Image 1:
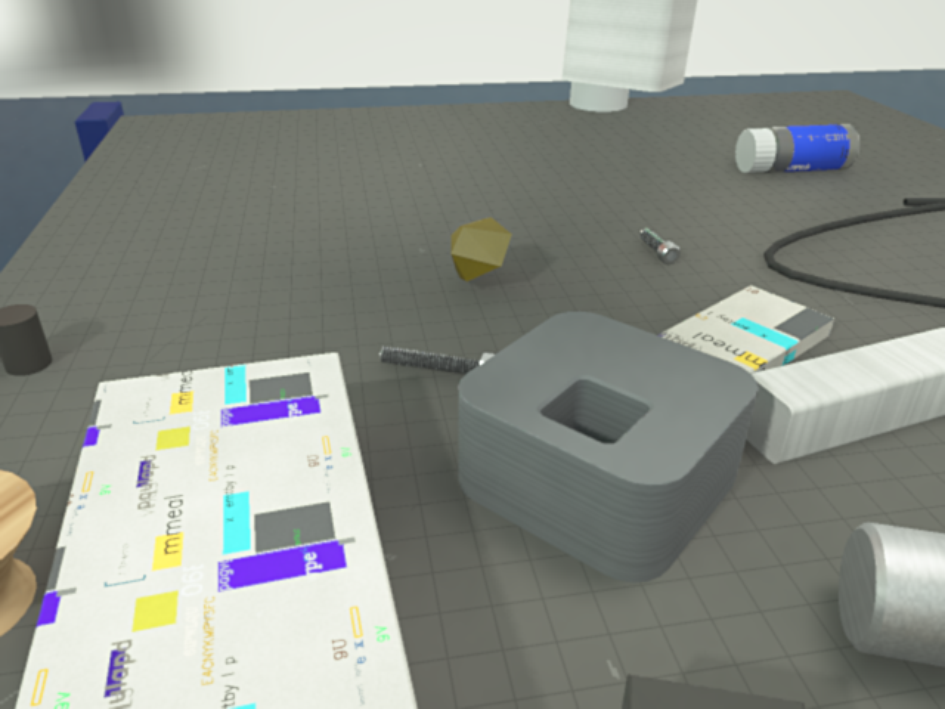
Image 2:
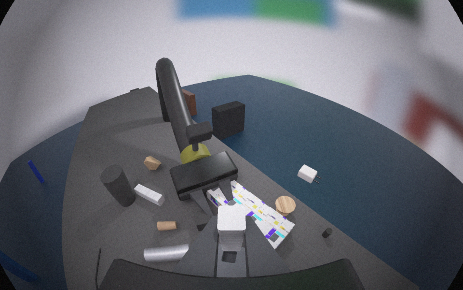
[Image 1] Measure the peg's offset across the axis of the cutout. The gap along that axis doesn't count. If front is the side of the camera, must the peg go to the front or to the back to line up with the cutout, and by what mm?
To the front, 5.3 mm.
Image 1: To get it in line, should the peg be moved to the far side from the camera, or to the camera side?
To the camera side, 5.3 mm.
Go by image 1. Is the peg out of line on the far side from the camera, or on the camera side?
On the far side from the camera, 5.3 mm.
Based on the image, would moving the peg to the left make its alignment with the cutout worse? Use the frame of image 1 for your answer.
Yes
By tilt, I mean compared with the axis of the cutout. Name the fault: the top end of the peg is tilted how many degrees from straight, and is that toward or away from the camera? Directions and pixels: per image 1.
5.2 degrees away from the camera
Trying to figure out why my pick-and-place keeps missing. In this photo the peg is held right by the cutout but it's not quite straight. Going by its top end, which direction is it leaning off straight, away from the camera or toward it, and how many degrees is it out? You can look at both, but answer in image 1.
Away from the camera, 5.2°
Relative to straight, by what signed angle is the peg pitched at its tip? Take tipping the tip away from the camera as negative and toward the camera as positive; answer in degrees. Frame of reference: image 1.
+5.2°
